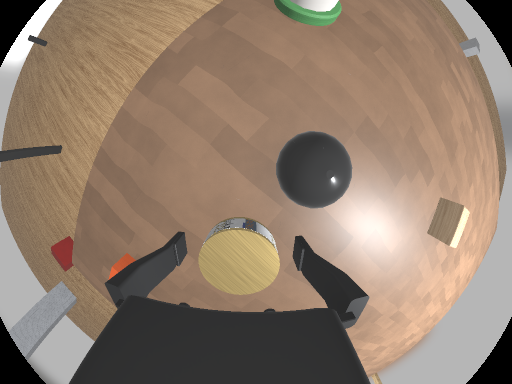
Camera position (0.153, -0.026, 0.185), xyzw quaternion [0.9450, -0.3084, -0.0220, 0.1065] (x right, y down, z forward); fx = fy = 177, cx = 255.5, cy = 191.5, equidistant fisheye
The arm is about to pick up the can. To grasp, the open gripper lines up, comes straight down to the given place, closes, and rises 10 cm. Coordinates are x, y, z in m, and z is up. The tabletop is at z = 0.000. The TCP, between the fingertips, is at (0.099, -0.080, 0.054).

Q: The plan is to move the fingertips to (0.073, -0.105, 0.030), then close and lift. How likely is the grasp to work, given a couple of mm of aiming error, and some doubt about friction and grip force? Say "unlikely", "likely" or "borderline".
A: borderline
